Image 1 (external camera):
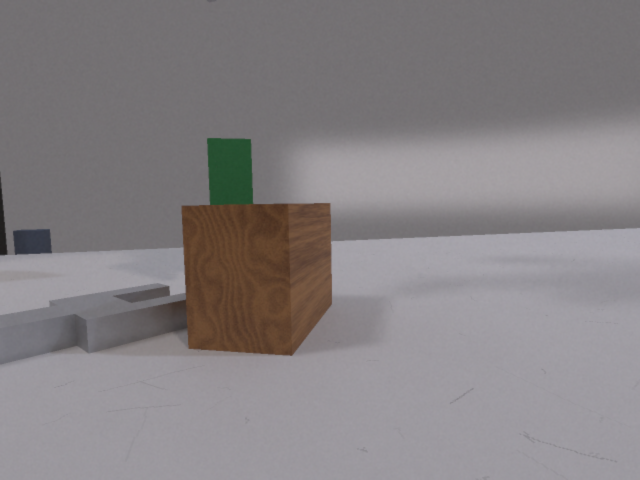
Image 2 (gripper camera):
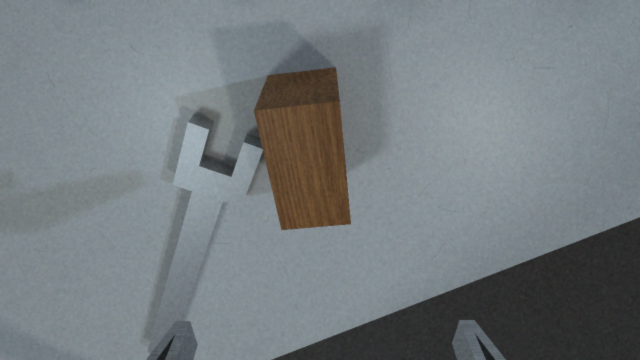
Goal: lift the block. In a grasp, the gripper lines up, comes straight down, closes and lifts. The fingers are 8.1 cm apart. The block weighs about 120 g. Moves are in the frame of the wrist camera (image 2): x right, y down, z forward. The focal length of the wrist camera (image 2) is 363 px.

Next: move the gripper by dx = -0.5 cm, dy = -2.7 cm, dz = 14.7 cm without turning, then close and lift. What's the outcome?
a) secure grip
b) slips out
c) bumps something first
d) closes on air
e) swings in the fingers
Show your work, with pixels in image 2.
Open fingertips: (258, 209) and (371, 208)
Their height above the table: 2.2 cm
Way in: clear.
Between the pads: nothing. They close 0.5 cm to the side of it.
Answer: d

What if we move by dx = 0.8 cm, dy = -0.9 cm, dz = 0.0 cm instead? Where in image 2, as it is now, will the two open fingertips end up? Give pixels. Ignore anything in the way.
(221, 304) and (483, 303)

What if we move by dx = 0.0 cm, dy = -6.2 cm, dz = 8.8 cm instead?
(249, 153) and (395, 152)

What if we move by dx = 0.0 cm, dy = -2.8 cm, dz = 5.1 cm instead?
(233, 224) and (413, 222)

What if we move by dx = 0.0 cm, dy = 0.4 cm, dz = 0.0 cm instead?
(194, 344) and (455, 343)

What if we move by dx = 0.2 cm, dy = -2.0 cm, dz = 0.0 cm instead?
(199, 267) and (461, 265)

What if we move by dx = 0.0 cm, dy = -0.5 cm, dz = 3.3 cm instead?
(222, 287) and (425, 286)
